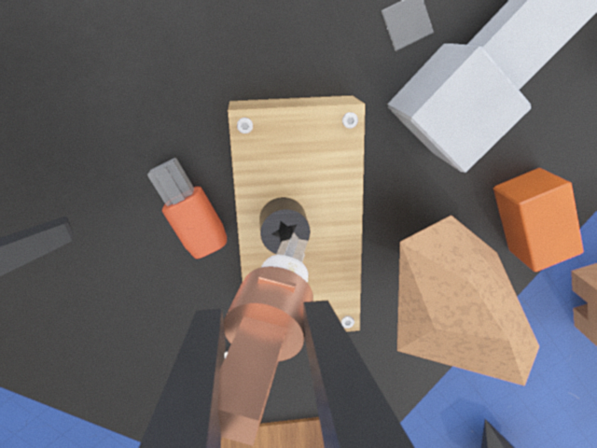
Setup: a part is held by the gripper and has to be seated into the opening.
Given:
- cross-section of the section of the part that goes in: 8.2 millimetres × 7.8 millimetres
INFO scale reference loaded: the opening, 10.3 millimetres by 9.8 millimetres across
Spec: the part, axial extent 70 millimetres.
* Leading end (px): (295, 244)
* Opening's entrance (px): (285, 233)
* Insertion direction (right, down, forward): [-0.10, -0.38, 0.92]
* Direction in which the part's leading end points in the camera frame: [0.16, -0.42, 0.89]
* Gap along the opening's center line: 26.1 mm
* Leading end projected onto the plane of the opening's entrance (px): (288, 214)
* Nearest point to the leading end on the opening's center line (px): (292, 266)

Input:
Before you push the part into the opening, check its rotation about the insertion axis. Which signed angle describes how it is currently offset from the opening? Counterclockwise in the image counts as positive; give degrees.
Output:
-13°

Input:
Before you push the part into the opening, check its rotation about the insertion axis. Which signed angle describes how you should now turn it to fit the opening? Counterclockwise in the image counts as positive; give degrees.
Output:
+13°

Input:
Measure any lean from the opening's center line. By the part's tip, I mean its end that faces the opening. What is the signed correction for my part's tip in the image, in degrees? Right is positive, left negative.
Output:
-16°

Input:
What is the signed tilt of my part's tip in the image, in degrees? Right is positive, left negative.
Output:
16°

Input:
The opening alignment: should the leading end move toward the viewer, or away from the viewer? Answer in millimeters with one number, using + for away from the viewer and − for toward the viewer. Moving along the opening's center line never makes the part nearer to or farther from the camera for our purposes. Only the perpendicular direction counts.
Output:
7.0

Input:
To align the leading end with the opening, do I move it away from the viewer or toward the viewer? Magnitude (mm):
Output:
Away, 7.0 mm

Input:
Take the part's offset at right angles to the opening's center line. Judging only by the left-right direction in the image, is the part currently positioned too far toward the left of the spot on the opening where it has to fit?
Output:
No
